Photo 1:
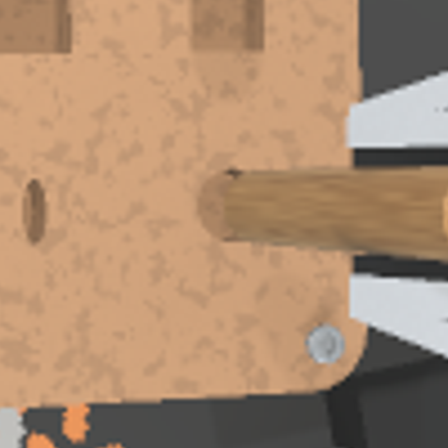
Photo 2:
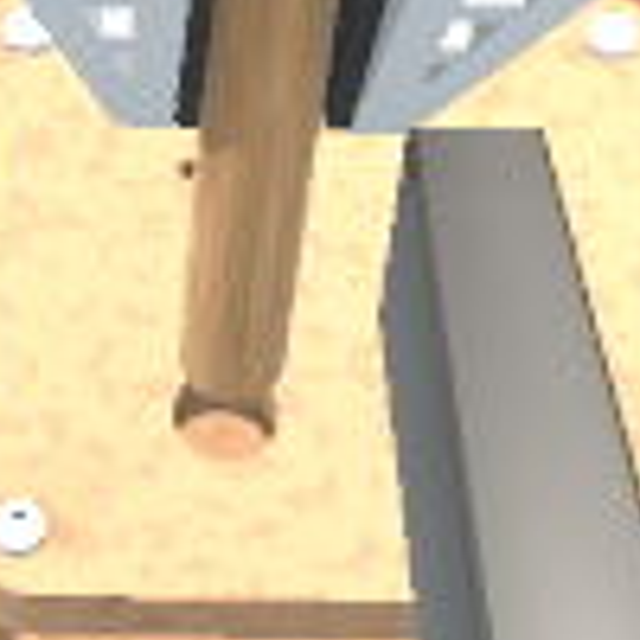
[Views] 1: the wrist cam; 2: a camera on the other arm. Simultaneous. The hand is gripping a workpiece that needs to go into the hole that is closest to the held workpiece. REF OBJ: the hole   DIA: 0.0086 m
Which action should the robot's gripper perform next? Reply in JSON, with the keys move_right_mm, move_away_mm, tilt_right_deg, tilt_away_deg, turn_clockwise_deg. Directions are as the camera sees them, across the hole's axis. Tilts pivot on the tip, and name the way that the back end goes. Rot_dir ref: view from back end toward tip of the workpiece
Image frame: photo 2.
{"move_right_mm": 0.0, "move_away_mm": 0.0, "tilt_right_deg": 0, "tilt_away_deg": 0, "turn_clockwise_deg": 0}
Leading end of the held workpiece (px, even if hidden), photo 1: [255, 206]
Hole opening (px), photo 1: [232, 205]
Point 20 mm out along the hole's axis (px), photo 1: [291, 208]
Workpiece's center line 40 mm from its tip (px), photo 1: [398, 211]
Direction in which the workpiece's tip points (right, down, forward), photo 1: [-0.26, 0.05, 0.96]
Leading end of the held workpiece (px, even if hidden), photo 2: [231, 363]
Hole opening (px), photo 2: [225, 414]
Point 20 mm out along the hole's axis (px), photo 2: [240, 283]
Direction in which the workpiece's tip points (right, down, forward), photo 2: [0.02, 0.50, 0.87]
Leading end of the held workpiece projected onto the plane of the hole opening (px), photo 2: [225, 414]
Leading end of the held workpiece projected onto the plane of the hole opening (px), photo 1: [232, 205]
